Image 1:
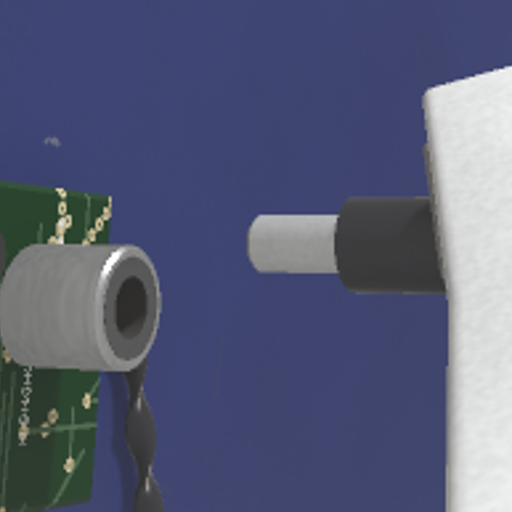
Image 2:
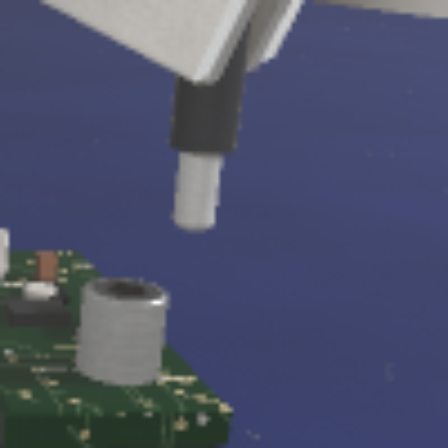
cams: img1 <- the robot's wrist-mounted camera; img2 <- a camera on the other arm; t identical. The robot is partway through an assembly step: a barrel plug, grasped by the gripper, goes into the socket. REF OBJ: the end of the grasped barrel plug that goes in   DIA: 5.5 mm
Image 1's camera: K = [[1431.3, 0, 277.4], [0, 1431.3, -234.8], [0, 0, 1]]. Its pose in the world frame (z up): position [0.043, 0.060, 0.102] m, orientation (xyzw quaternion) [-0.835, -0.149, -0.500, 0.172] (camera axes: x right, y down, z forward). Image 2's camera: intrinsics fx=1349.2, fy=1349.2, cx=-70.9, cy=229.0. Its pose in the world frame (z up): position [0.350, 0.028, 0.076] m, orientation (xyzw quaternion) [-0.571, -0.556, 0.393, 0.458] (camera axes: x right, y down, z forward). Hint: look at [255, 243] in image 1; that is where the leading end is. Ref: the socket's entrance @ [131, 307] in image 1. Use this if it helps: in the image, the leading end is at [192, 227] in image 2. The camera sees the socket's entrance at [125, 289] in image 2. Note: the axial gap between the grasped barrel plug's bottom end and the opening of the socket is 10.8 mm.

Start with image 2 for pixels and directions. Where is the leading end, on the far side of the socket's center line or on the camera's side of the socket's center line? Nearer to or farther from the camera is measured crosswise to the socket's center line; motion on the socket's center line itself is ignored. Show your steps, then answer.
Image 2: leading end at [192, 227], socket at [125, 289]
Image 1: leading end at [255, 243], socket at [131, 307]
Let g be the gap along the axis, d the offset away from image 2's camera, and s the offset to the right in image 2
s ≈ 8.1 mm
In image 2 it looks 9.4 mm out along the axis: 0.95 g + 0.3 d - 0.01 s = 9.4
In image 1 it looks 12.1 mm out along the axis: 0.84 g - 0.51 d + 0.19 s = 12.1
Solving: g = 10.9 mm, d = -2.8 mm
Answer: camera's side

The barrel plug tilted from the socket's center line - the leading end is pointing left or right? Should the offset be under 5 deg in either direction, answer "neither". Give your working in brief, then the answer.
Leading end at [192, 227]
10 mm back along its center line: [201, 155]
If it were straight, that would be at [201, 155]
The difference has a component of 0.0 px right
At about 7.62 px/mm, that's 0.0 / 7.62 = 0.0 mm
Its tail end leans asin(0.0 / 10) = 0° that way
Answer: neither

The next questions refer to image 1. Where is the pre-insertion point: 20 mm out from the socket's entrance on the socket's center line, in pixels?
[310, 314]

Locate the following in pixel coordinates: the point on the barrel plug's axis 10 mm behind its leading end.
[344, 244]

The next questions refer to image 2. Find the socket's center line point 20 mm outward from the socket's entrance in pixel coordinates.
[140, 151]

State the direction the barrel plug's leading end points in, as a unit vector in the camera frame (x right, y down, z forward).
[-0.06, 0.96, 0.27]

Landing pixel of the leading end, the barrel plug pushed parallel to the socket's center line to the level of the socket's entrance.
[183, 302]

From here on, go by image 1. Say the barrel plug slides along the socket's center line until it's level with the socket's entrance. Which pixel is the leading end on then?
[164, 242]
